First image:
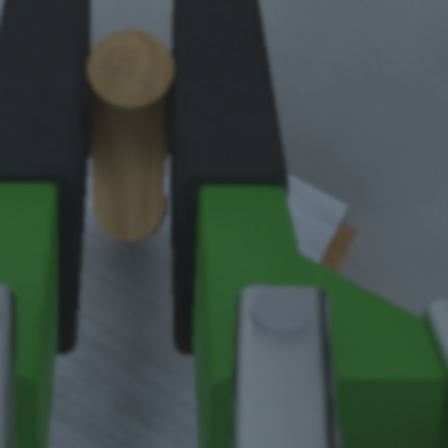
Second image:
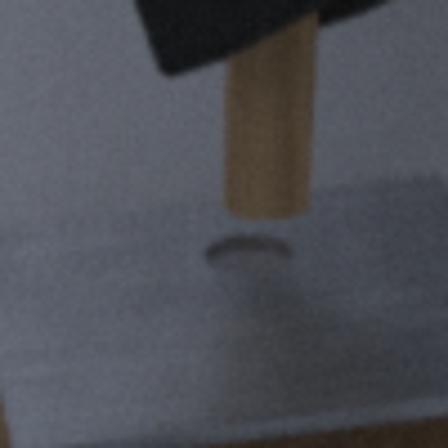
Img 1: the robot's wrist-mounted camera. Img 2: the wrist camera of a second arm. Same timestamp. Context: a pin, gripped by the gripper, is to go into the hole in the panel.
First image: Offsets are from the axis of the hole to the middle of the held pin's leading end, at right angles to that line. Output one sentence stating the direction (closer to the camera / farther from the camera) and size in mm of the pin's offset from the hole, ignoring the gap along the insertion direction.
The pin is 2.8 mm closer to the camera.
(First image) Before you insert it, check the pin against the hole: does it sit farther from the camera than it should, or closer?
Closer
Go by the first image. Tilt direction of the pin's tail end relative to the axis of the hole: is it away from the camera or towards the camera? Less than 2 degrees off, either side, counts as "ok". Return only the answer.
ok
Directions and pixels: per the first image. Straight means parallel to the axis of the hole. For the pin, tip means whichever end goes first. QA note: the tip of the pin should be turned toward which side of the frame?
Right
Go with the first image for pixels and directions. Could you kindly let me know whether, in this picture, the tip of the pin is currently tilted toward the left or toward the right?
The tip is tilted toward the left.
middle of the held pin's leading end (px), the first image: (128, 206)
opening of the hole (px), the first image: (132, 204)
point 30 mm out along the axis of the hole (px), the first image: (124, 102)
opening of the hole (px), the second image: (248, 254)
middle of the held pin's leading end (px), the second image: (265, 202)
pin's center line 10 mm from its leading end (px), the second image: (269, 107)
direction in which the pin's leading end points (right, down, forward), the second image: [0.07, 0.81, 0.58]
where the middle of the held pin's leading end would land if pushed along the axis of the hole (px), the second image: (265, 263)
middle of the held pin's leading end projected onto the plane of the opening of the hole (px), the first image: (129, 226)
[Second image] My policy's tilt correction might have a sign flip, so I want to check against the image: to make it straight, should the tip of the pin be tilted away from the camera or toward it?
The tip should be tilted away from the camera.
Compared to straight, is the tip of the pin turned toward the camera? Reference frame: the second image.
Yes
